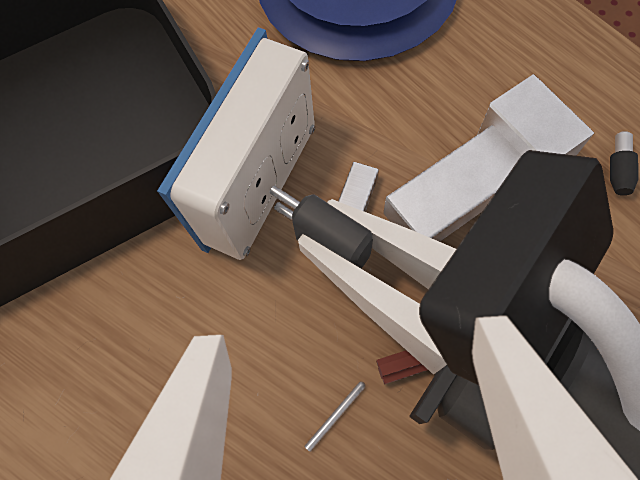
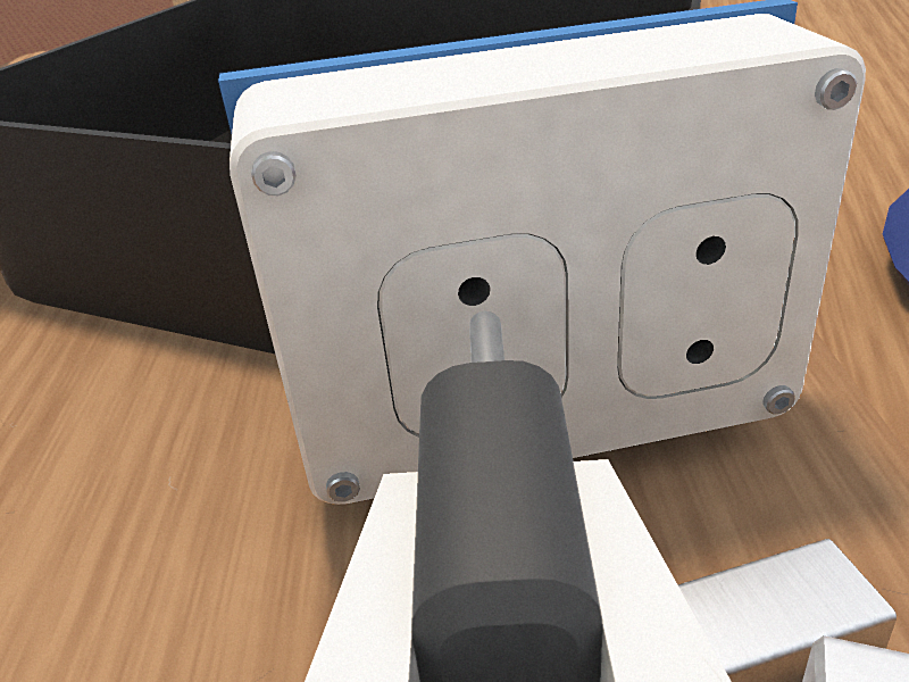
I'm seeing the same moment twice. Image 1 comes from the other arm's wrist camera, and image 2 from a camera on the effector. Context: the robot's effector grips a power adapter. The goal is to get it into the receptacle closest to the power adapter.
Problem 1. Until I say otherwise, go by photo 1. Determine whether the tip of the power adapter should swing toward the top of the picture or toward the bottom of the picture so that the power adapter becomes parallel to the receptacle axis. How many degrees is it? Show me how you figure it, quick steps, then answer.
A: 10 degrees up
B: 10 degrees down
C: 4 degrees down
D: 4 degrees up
Tip at (274, 197)
50 mm back along its center line: (360, 254)
If it were straight, that would be at (369, 237)
The difference has a component of 19.2 px toward the bottom of the picture
At about 2.16 px/mm, that's 19.2 / 2.16 = 8.9 mm
Its back end leans asin(8.9 / 50) = 10° that way, so its tip points toward the top of the picture
Answer: B

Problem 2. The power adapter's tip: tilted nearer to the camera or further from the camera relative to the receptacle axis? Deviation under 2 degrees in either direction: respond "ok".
Further

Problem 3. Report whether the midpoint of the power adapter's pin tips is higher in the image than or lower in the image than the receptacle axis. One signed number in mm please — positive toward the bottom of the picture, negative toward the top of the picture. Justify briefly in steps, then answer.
Tip at (274, 197), receptacle at (261, 191)
Gap along the axis ≈ 6.8 mm
Pushed straight in, it lands at (261, 192)
Its miss has a component of 0.8 px toward the bottom of the picture
Scale that way ≈ 2.07 px/mm
Offset = 0.8 / 2.07 = 0.4 mm
Answer: 0.4

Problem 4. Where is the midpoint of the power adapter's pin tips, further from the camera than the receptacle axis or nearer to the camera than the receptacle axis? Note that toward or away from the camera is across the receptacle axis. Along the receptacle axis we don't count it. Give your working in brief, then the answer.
Photo 1: tip at (274, 197), receptacle at (261, 191)
Photo 2: tip at (488, 375), receptacle at (478, 344)
Let g be the gap along the axis, d the offset away from photo 1's camera, and s the offset downward in photo 1
s ≈ 0.4 mm
In photo 1 it looks 6.8 mm out along the axis: 0.95 g + 0.31 d = 6.8
In photo 2 it looks 4.8 mm out along the axis: 0.59 g + 0.81 d + 0.08 s = 4.8
Solving: g = 6.9 mm, d = 0.9 mm
Answer: Further
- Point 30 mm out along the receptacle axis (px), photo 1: (317, 214)
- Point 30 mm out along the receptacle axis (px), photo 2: (531, 477)
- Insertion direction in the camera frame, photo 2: [-0.20, -0.54, 0.82]
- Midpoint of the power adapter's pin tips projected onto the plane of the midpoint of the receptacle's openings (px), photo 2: (478, 350)
